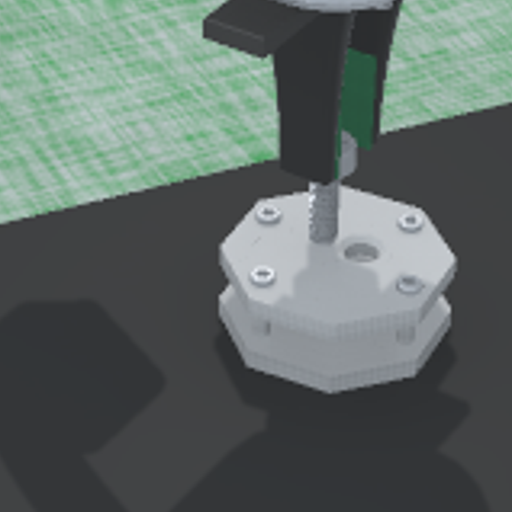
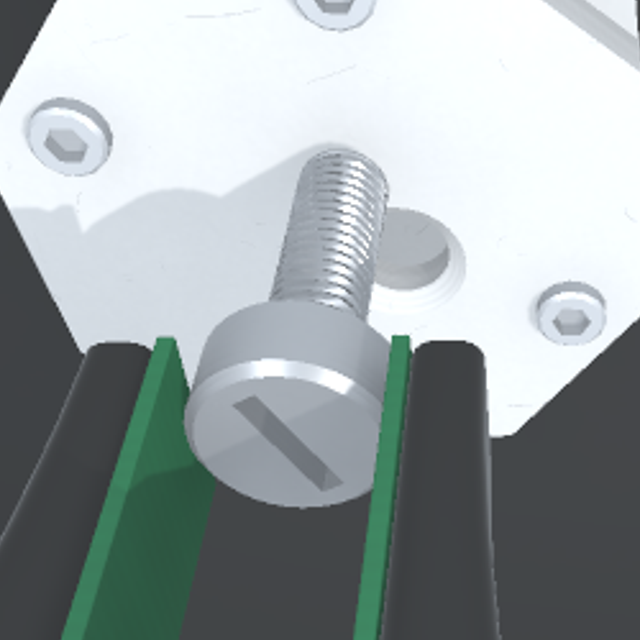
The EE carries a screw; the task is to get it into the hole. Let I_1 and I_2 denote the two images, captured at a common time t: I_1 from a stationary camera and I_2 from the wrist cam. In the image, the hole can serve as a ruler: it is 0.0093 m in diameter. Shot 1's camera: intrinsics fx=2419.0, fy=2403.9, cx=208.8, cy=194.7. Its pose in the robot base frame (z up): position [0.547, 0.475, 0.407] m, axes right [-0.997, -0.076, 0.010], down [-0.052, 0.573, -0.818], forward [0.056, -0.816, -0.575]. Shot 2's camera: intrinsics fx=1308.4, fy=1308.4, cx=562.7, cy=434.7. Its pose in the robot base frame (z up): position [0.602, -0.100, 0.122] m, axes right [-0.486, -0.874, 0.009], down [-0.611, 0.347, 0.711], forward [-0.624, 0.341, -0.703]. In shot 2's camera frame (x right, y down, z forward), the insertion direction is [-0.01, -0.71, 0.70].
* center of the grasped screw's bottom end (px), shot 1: (322, 237)
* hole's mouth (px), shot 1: (361, 248)
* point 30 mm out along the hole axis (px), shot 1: (367, 156)
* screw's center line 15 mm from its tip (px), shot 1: (325, 192)
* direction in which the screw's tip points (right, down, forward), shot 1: [-0.01, 0.81, 0.59]
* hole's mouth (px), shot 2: (398, 263)
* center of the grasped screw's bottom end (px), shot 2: (344, 184)
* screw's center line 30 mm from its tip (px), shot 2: (293, 429)
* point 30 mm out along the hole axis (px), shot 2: (368, 500)
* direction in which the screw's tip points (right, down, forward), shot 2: [0.01, -0.72, 0.69]
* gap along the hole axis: 1.8 mm
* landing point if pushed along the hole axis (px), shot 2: (346, 173)
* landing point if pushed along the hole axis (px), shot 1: (322, 242)
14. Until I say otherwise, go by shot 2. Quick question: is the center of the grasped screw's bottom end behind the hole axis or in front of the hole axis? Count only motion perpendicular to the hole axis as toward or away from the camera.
in front
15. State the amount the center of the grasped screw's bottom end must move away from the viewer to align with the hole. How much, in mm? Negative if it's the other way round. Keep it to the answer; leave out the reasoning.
9.0
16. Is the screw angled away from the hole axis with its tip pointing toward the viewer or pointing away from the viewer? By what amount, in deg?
toward, 1 degree
